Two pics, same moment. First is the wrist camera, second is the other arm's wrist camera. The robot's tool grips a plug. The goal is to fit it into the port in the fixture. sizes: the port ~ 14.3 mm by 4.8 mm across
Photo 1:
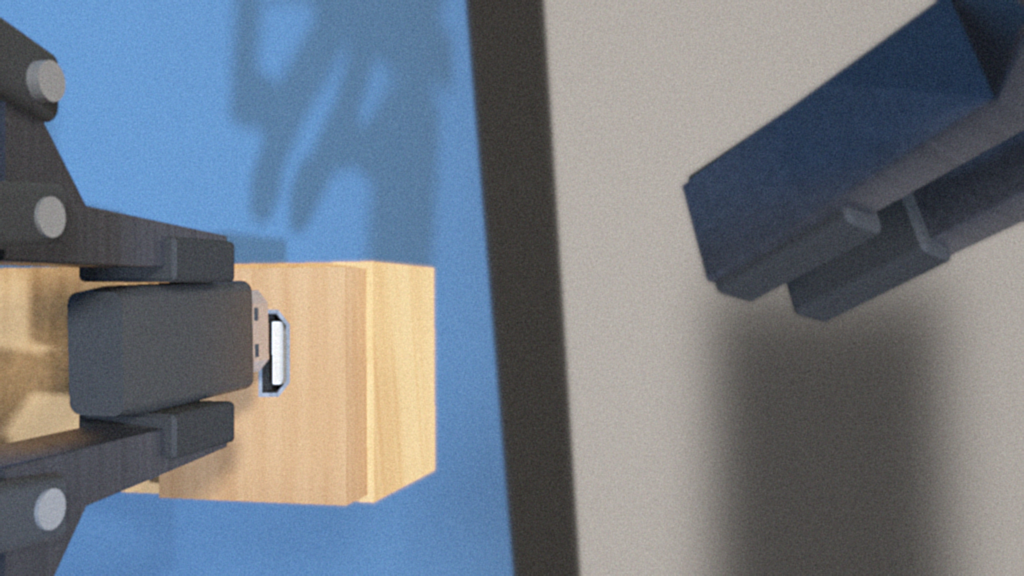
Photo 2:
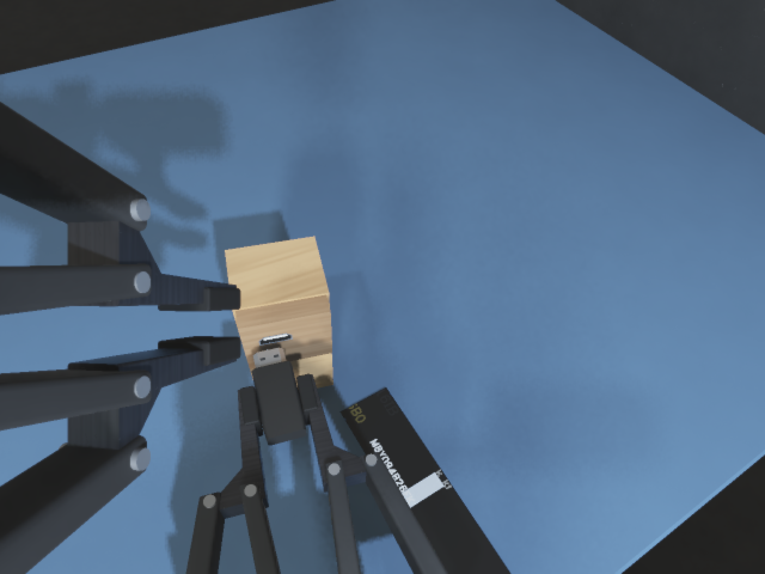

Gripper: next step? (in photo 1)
Tilt the plug's back end 2 degrees up in the image and 2 degrees closer to the camera, pivoting on its leading end. Shift the plug 4 mm down in the image. Then push it straight in.
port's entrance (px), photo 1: [274, 353]
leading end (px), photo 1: [257, 330]
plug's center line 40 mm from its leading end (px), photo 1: [107, 352]
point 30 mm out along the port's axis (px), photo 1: [182, 363]
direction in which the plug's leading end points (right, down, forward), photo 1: [0.27, -0.03, 0.96]
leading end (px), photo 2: [268, 351]
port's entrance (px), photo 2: [275, 338]
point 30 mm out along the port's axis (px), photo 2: [285, 395]
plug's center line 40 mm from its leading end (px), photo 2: [285, 432]
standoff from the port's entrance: 6 mm
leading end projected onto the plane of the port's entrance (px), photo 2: [266, 340]
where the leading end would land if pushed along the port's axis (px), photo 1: [274, 329]
